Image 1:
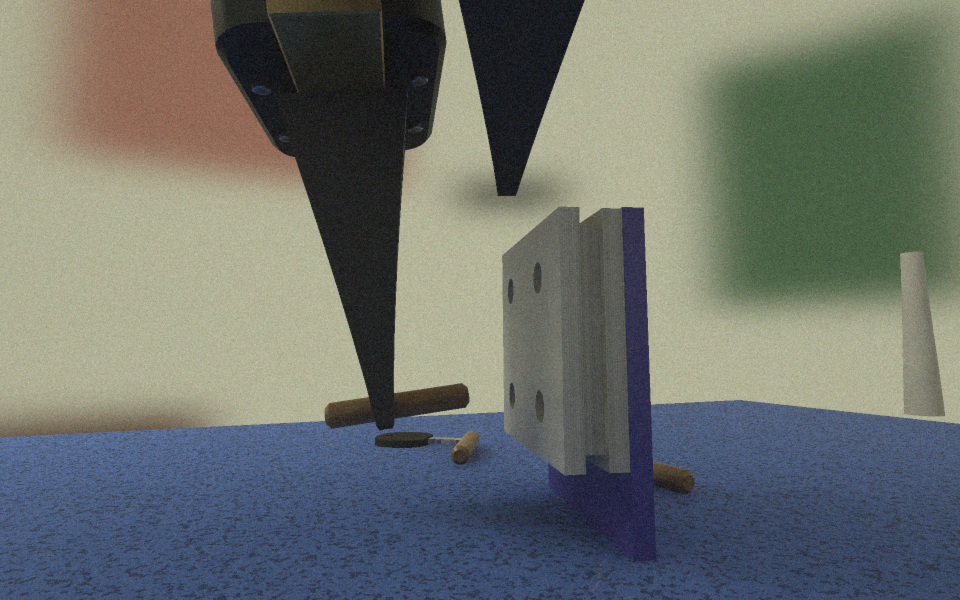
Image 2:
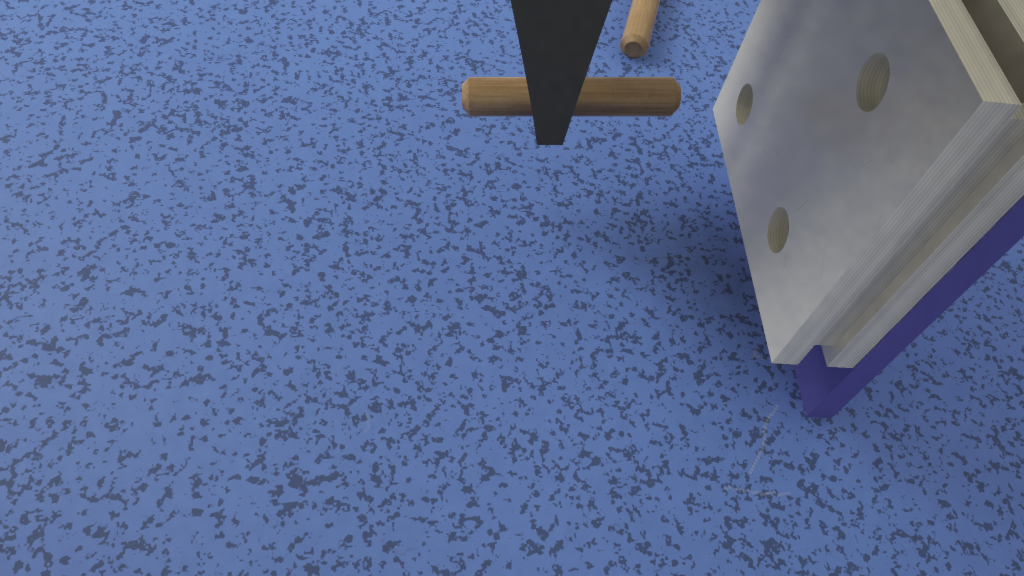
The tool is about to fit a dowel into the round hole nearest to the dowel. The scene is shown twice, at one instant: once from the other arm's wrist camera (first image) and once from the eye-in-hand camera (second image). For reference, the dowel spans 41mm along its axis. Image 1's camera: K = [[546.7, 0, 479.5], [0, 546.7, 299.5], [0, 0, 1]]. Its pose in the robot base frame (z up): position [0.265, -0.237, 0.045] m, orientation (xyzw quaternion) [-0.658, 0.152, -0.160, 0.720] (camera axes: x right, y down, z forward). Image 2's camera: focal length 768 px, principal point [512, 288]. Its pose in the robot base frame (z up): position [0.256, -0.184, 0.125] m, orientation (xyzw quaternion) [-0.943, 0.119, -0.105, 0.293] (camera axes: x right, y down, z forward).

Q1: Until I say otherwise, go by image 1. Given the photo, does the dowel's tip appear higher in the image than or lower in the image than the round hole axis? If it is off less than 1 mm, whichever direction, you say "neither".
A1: neither
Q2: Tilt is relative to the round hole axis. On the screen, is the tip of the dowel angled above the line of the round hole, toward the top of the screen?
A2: Yes
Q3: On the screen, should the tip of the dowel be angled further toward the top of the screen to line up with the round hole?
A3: No
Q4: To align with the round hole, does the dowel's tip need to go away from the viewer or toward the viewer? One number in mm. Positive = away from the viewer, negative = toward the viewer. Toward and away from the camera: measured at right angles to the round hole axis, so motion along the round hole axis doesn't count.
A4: +0.5
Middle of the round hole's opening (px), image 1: [512, 395]
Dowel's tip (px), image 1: [468, 394]
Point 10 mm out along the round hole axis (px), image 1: [479, 396]
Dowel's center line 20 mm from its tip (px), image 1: [400, 404]
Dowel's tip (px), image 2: [678, 96]
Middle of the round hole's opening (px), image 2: [744, 104]
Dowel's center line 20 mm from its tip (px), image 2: [574, 96]
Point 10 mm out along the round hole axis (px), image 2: [694, 99]
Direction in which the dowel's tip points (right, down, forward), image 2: [1.00, 0.00, 0.00]
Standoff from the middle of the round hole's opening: 13.5 mm
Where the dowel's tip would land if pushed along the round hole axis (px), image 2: [745, 103]
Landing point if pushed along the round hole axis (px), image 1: [512, 393]
